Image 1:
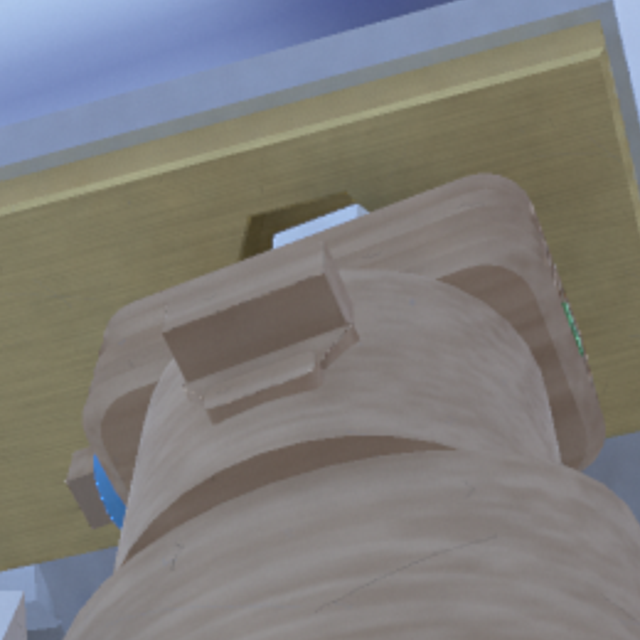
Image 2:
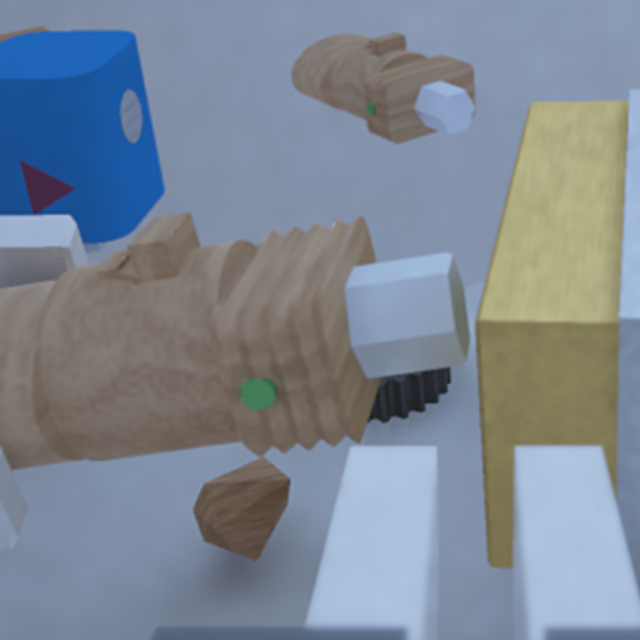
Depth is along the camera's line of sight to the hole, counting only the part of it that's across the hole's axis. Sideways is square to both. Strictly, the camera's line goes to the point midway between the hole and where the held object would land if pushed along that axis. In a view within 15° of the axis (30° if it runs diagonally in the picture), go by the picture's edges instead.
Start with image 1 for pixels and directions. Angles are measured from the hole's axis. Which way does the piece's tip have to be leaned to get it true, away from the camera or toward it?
Away
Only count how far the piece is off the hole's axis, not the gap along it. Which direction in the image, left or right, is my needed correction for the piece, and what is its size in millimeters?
Left, 2.4 mm
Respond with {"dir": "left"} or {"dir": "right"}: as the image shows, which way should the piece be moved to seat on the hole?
{"dir": "left"}
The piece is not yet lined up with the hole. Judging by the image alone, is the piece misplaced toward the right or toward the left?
Toward the right
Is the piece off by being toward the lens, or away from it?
Toward the lens, 4.3 mm.
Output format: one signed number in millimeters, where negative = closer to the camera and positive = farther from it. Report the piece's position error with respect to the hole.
-4.3
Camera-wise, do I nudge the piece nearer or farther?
farther
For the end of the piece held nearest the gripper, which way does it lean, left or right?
right
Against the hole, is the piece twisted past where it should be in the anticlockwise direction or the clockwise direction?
anticlockwise
